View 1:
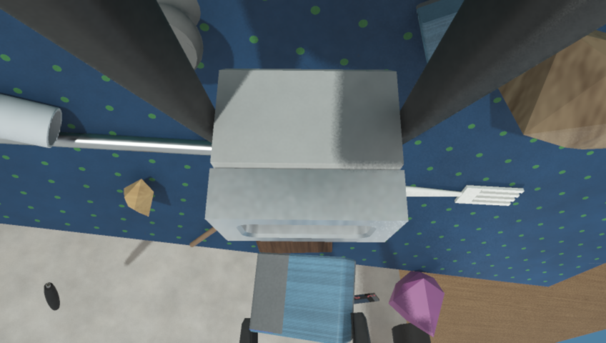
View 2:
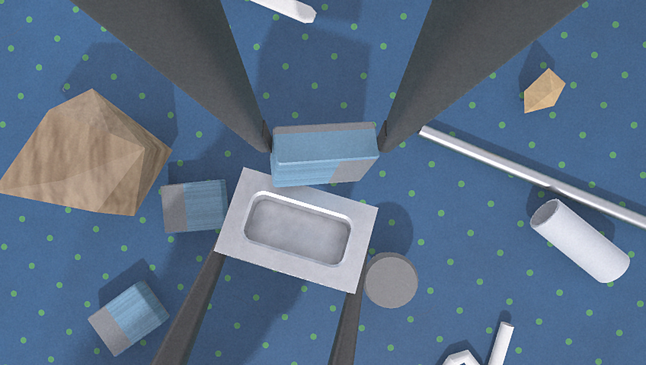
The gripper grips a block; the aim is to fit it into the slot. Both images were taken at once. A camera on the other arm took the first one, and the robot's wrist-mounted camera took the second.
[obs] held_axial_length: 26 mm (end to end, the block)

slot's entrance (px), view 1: [306, 232]
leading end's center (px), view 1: [306, 255]
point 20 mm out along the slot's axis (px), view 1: [305, 302]
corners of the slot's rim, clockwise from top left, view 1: [237, 225], [374, 226], [365, 238], [246, 236]
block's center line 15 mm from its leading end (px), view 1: [302, 300]
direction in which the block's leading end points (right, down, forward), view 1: [0.08, -0.96, 0.26]
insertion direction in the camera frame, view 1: [0.01, -0.94, 0.34]
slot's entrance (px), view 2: [297, 228]
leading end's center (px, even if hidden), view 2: [315, 168]
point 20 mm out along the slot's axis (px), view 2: [297, 221]
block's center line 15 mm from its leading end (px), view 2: [321, 154]
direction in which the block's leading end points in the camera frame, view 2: [-0.15, 0.28, 0.95]
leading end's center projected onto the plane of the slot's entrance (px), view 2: [315, 170]
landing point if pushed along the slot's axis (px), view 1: [306, 244]

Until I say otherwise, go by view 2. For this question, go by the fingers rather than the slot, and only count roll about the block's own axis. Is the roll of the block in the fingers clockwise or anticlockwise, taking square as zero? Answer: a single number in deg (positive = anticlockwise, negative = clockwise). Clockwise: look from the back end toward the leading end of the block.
7

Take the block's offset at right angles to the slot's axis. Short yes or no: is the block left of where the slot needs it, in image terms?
No

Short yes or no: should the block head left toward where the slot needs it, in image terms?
Yes

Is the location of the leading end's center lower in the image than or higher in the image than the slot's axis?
higher

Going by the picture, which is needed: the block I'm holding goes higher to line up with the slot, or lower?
lower

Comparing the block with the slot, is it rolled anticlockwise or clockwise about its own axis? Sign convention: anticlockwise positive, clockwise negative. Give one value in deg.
23

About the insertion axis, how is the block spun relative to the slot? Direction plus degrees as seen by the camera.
CCW 23°

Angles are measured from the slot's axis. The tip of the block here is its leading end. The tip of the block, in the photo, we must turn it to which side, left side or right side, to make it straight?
right

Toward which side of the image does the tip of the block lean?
Left

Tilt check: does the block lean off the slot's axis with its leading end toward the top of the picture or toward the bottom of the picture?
down

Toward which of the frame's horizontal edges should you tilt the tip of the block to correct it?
Toward the top edge
